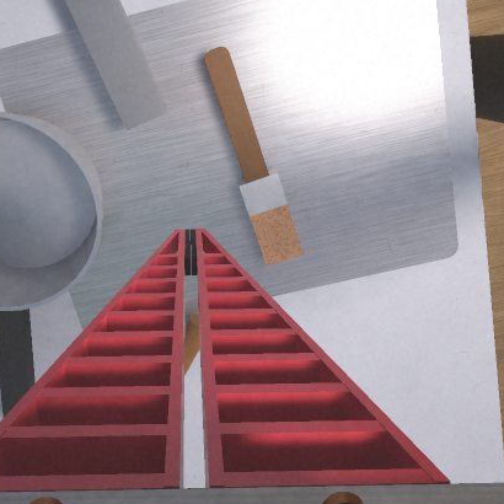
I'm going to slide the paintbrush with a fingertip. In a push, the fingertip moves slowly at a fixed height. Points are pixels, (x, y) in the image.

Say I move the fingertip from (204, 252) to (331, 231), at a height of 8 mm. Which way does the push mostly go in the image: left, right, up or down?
right

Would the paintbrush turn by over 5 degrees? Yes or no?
Yes
